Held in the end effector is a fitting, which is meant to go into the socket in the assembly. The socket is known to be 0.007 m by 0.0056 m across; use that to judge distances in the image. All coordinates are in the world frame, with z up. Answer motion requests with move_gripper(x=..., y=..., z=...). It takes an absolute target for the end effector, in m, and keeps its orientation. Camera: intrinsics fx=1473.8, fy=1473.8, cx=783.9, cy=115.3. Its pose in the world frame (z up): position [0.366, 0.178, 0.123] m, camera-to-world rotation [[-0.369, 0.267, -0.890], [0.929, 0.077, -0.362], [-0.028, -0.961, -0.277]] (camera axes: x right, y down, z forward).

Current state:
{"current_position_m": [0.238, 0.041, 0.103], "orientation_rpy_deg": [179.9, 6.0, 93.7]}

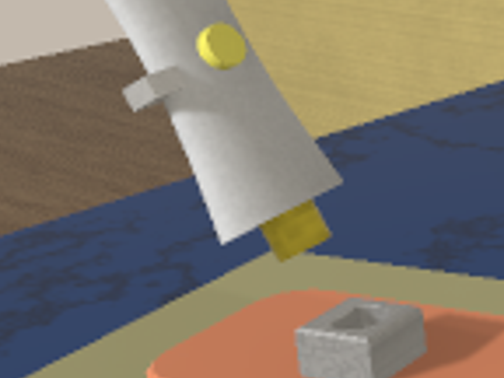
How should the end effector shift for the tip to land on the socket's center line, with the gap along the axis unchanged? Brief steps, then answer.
Now at [0.238, 0.041, 0.103]
Move by [0.000, 0.006, 0.000]
x: 0.238 + 0.000 = 0.238
y: 0.041 + 0.006 = 0.047
z: 0.103 + 0.000 = 0.103
Answer: move_gripper(x=0.238, y=0.047, z=0.103)
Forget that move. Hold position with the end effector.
move_gripper(x=0.238, y=0.041, z=0.103)
